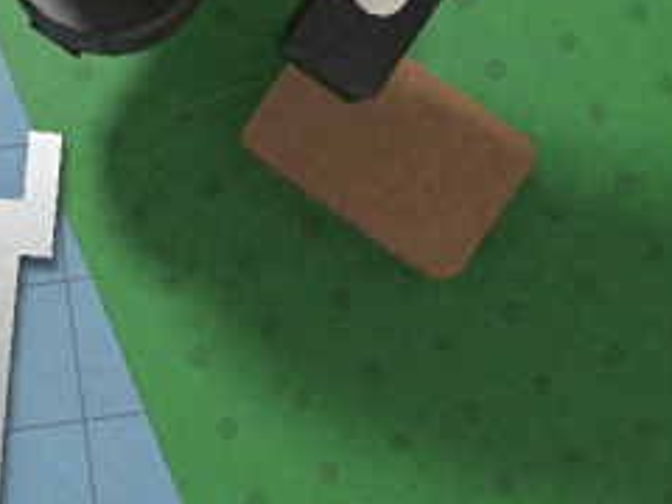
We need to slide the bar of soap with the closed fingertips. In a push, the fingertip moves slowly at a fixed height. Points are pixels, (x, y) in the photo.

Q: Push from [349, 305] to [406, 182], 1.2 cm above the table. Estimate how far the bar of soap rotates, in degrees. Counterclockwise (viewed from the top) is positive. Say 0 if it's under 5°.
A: 18
